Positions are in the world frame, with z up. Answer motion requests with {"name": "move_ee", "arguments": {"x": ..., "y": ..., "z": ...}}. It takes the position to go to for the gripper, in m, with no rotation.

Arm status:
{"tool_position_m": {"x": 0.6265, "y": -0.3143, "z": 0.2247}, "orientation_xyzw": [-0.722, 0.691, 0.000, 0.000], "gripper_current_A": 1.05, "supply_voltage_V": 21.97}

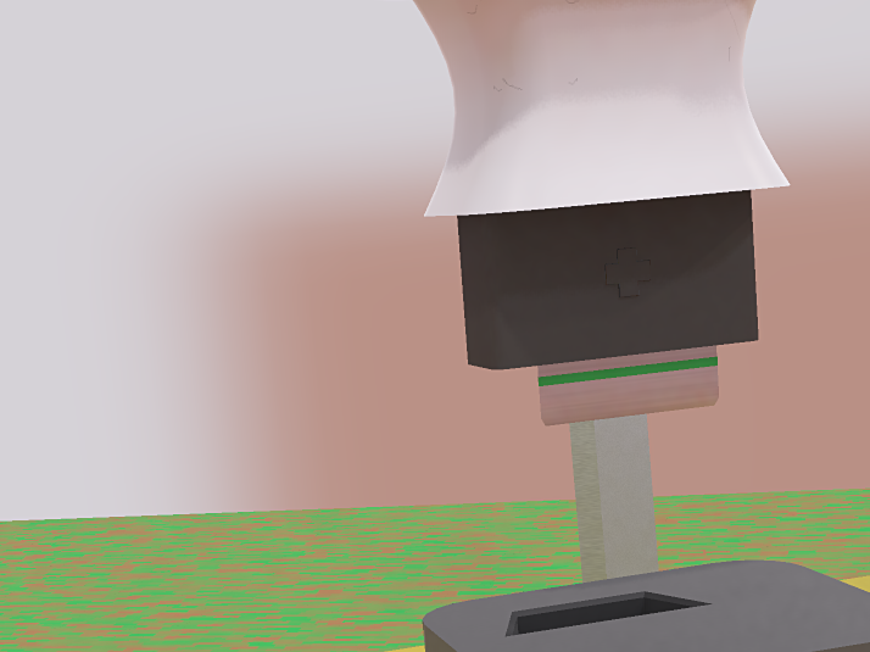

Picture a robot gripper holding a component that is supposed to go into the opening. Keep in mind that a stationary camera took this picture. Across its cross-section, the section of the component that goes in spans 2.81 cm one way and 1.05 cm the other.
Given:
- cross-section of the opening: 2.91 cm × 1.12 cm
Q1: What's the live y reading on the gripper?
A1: -0.3143

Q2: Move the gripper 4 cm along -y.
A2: {"name": "move_ee", "arguments": {"x": 0.6265, "y": -0.3543, "z": 0.2247}}

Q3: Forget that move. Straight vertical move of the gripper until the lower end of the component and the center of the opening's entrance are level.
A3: {"name": "move_ee", "arguments": {"x": 0.6265, "y": -0.3143, "z": 0.1977}}
